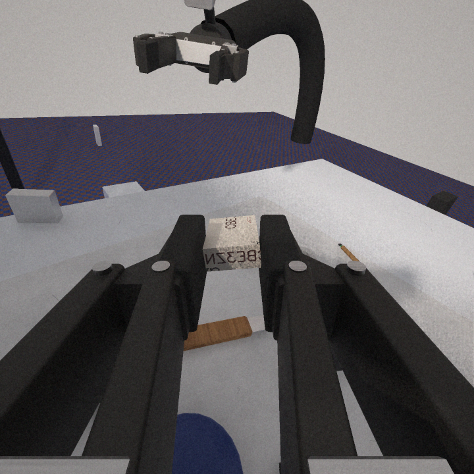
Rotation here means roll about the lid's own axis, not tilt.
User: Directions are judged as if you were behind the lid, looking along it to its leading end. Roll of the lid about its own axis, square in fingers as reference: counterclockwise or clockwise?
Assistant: counterclockwise
